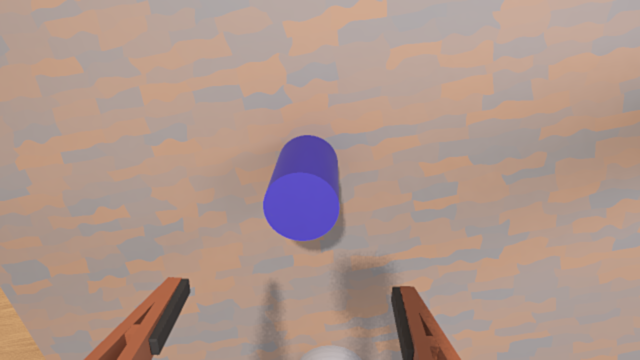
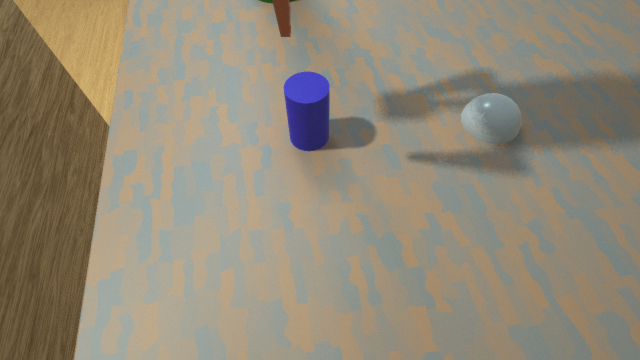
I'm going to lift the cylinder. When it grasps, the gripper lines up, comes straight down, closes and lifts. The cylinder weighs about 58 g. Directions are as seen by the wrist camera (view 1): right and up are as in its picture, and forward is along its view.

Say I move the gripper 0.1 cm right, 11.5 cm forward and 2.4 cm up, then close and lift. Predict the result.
It slips out as the fingers close.
